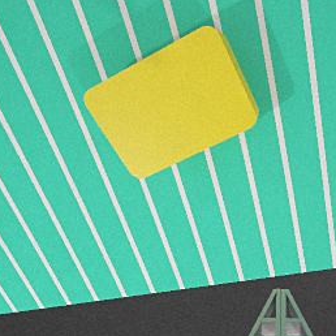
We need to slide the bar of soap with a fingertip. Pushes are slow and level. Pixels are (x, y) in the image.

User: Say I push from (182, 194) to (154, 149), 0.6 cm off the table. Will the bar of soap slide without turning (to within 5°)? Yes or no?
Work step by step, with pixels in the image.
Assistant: In the image, it goes mostly up.
The center of mass is at (177, 107).
The push's line passes left of the center of mass.
Pushing up, left of the center of mass, turns it clockwise.
Answer: No
